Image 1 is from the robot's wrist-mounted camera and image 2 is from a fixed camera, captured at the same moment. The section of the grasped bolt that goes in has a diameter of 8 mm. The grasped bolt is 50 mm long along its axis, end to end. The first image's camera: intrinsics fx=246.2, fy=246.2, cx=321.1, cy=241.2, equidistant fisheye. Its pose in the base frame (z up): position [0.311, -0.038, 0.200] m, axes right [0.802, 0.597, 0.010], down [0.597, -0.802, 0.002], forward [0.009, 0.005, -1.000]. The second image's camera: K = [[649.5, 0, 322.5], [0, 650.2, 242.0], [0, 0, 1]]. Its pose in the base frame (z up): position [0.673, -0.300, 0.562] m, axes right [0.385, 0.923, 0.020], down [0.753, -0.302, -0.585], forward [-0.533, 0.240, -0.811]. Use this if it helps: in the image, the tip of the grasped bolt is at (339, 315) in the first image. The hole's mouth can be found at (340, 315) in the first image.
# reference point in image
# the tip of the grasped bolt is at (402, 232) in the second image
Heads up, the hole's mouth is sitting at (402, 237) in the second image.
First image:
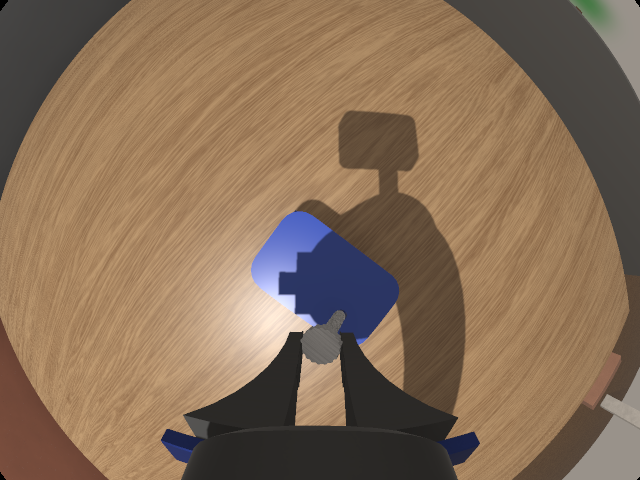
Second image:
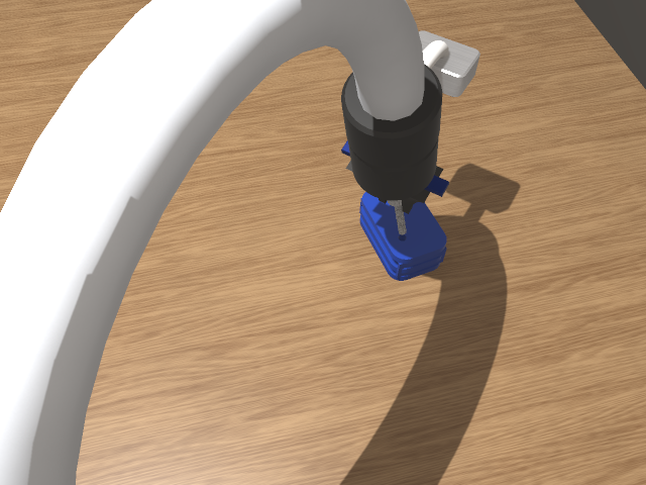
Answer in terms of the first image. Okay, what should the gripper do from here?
Tilt the grasped bolt's rear end 14° right and 4° away from the camera, pivoting on its leading end. Shift the grasped bolt 0.9 mm right and 2.1 mm away from the camera. Then guide it straight in.
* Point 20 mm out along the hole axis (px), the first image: (343, 325)
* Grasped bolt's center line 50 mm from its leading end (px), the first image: (320, 346)
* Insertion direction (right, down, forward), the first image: [-0.01, 0.00, 1.00]
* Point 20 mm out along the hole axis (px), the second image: (404, 225)
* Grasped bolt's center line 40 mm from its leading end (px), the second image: (397, 203)
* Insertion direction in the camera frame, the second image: [-0.02, 0.58, 0.81]
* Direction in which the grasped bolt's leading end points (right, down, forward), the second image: [0.20, 0.67, 0.71]
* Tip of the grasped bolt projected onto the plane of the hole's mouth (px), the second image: (401, 236)
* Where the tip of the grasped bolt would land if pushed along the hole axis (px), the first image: (338, 313)
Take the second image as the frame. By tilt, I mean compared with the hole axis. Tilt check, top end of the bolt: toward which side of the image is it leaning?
Left
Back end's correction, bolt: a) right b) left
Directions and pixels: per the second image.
a
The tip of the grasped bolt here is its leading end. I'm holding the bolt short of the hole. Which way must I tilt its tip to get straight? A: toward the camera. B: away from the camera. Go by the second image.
B
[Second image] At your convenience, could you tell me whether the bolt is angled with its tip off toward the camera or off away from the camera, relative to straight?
Toward
